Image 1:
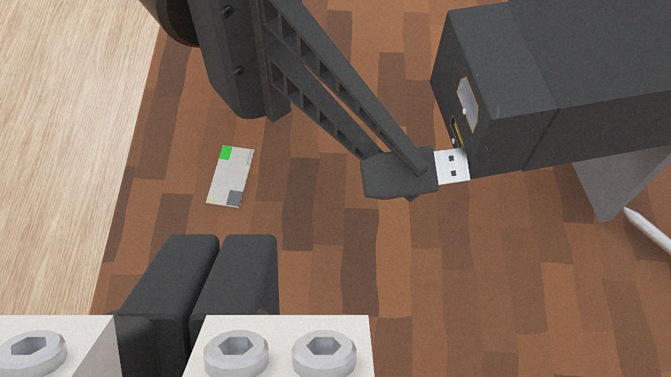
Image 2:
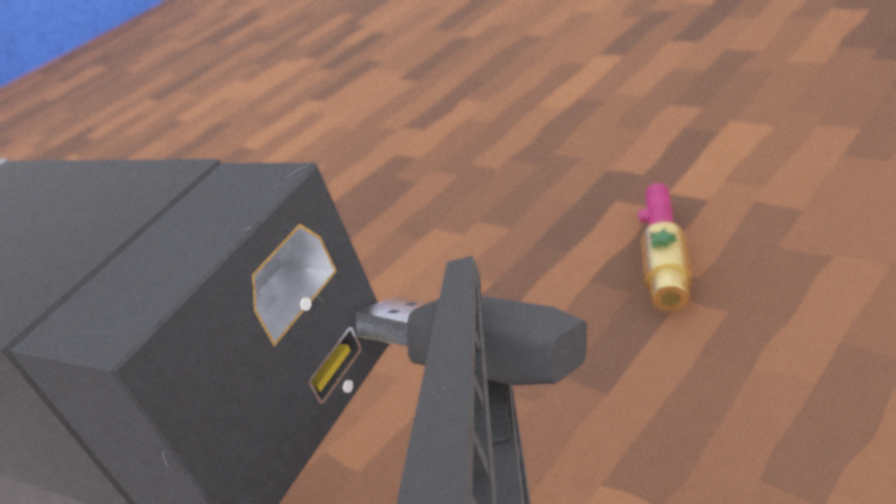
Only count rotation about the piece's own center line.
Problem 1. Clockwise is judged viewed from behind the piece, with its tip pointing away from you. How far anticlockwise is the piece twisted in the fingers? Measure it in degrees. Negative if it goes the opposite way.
-27.6
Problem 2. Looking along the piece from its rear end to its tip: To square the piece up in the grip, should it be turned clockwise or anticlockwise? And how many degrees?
anticlockwise, 27.6°
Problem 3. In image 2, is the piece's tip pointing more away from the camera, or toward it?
away
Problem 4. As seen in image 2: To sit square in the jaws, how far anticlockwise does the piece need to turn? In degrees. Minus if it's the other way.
27.6
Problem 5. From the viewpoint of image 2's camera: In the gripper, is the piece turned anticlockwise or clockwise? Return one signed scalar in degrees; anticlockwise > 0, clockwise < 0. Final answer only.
-27.6
